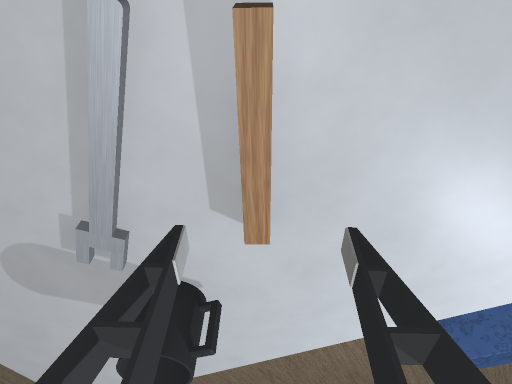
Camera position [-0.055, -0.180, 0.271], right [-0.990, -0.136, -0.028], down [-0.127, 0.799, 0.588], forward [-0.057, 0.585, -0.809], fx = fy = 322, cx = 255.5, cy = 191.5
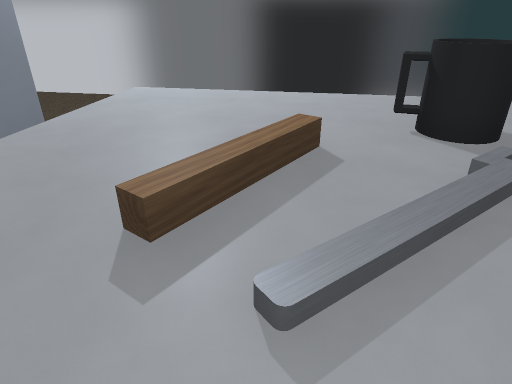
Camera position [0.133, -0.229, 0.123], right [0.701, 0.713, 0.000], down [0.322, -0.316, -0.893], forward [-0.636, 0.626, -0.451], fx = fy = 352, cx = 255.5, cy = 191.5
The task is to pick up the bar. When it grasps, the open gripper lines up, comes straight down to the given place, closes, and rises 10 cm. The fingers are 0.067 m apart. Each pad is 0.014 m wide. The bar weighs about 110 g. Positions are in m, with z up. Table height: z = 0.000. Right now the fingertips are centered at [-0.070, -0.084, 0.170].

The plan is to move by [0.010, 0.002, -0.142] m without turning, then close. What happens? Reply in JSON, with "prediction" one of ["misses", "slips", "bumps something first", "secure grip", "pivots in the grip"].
{"prediction": "secure grip"}
